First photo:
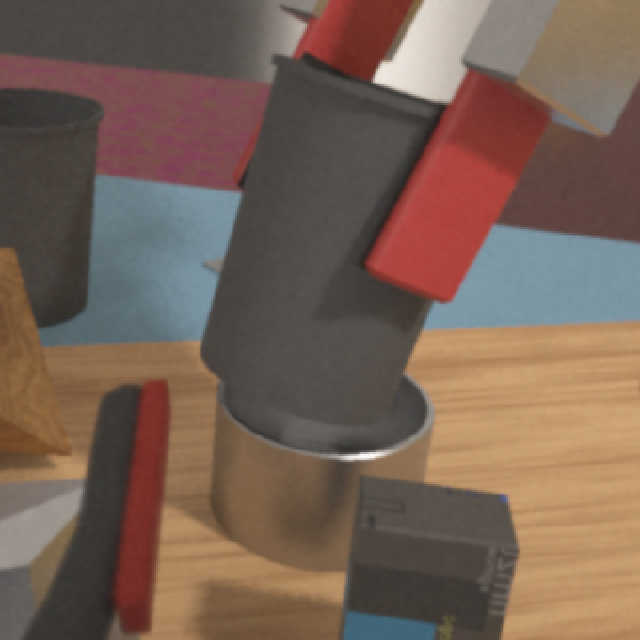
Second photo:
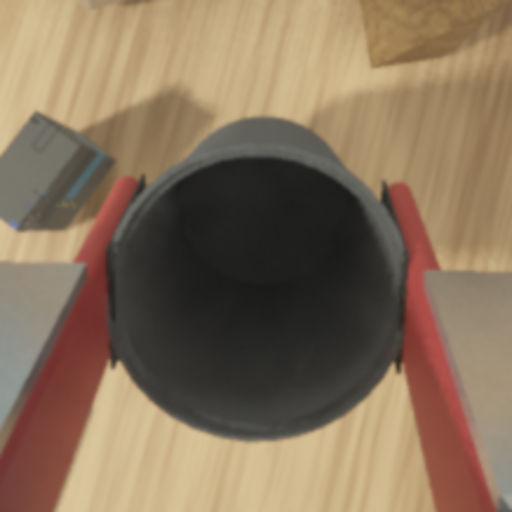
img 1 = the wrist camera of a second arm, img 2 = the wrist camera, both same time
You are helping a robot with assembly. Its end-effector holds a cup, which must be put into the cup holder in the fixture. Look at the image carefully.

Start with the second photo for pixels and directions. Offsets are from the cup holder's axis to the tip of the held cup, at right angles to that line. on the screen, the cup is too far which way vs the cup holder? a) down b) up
b
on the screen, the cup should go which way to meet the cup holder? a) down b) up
a
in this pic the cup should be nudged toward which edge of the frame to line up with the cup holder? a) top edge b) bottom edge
b
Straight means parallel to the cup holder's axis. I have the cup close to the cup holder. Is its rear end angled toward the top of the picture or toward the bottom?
Bottom
